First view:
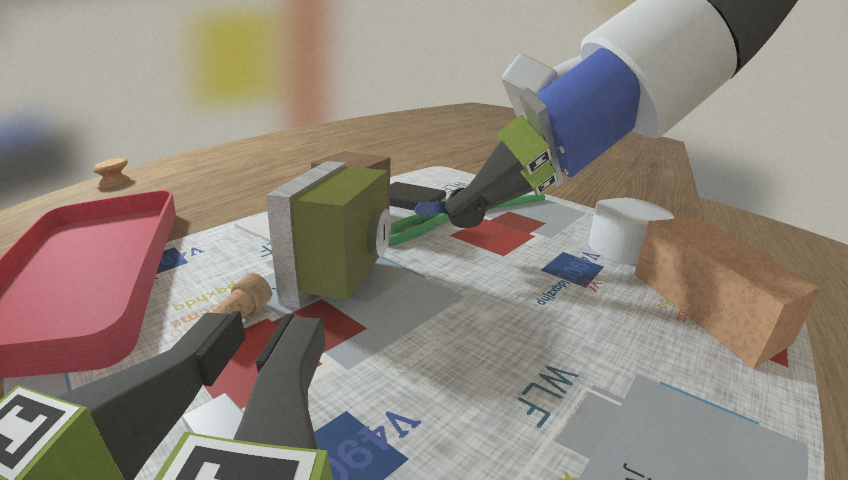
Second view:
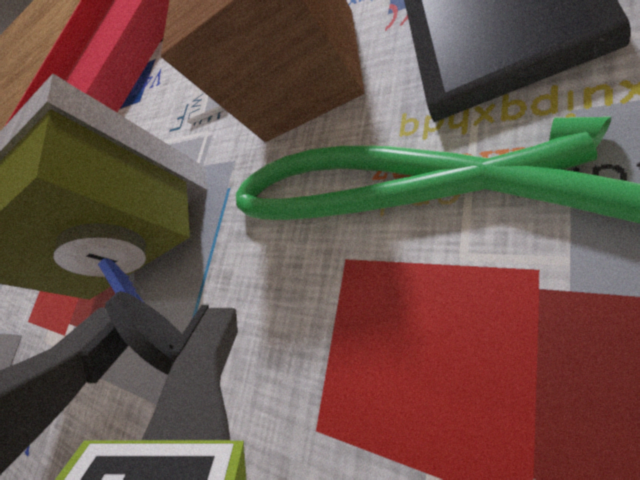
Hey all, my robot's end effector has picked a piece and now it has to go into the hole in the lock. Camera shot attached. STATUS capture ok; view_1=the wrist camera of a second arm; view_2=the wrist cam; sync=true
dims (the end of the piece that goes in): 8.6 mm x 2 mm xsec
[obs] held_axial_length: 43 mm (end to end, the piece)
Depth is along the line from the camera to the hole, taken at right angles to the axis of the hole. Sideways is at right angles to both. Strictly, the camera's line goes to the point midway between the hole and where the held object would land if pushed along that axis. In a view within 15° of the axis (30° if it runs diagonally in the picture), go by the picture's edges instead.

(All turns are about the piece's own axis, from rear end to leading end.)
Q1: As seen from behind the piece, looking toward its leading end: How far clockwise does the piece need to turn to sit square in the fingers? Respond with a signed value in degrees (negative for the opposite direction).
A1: 24
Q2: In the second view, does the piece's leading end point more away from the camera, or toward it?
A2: away
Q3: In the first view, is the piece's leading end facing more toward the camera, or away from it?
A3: toward
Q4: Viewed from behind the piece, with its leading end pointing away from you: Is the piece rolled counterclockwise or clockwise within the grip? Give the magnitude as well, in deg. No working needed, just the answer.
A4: 24 degrees counterclockwise
